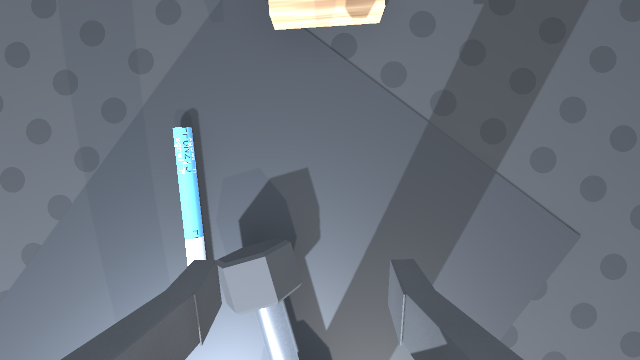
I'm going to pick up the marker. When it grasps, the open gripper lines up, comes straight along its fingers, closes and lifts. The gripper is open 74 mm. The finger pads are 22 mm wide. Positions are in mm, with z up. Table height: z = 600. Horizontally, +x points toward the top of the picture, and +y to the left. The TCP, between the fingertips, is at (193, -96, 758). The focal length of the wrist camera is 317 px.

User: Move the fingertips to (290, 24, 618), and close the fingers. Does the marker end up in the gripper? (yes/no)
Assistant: no

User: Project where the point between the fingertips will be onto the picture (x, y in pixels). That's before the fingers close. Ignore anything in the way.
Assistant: (178, 118)

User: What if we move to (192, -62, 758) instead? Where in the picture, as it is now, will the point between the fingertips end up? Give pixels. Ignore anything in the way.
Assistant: (225, 284)

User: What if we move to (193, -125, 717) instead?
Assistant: (360, 257)
